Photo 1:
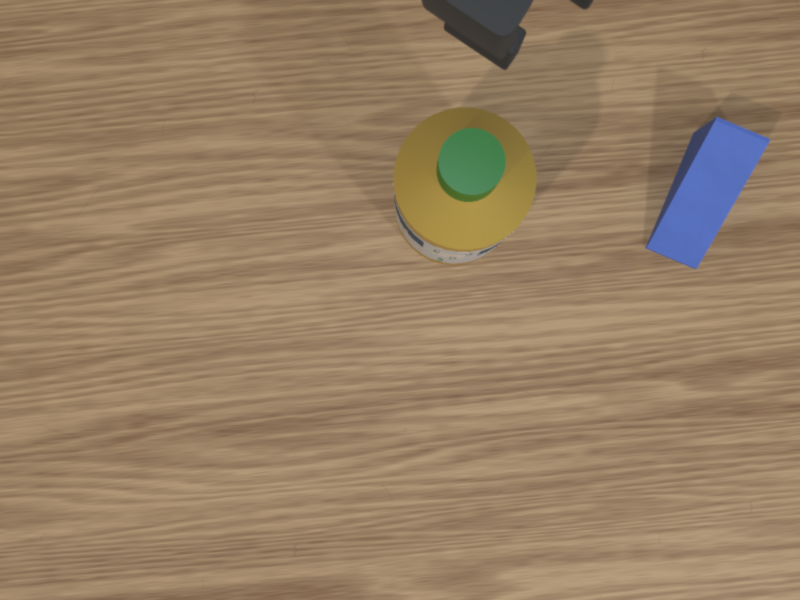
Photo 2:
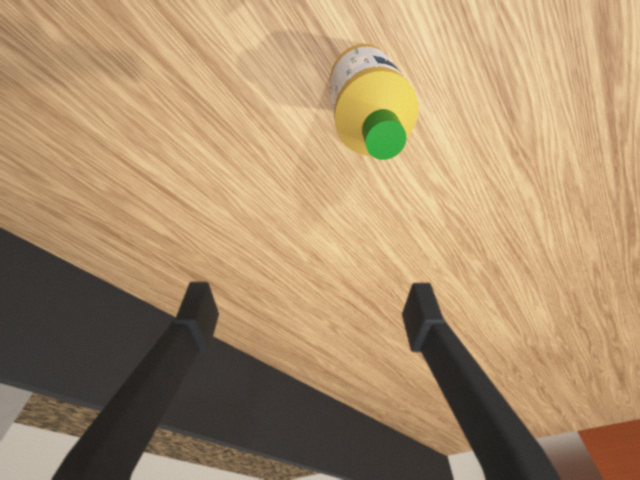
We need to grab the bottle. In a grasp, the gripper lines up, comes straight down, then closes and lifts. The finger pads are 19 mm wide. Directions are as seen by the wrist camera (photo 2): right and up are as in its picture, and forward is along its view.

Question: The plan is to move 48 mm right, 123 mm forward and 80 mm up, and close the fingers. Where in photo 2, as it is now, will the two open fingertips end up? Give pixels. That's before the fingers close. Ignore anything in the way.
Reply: [326, 170] and [422, 171]

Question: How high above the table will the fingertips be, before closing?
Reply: 127 mm

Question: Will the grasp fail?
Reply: Yes.

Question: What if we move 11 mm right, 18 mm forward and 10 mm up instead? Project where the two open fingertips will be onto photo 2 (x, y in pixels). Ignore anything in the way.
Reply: [252, 270] and [419, 270]

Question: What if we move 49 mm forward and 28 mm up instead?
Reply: [244, 231] and [382, 232]
